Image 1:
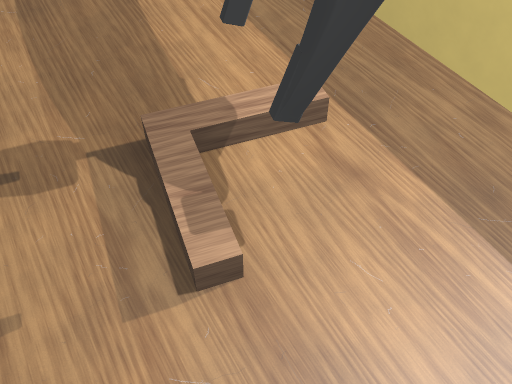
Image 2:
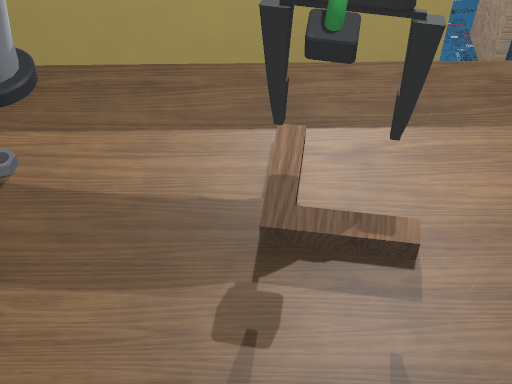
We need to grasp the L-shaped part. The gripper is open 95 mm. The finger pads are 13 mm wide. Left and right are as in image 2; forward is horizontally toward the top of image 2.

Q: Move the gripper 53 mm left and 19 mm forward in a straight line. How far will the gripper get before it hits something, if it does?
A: All the way
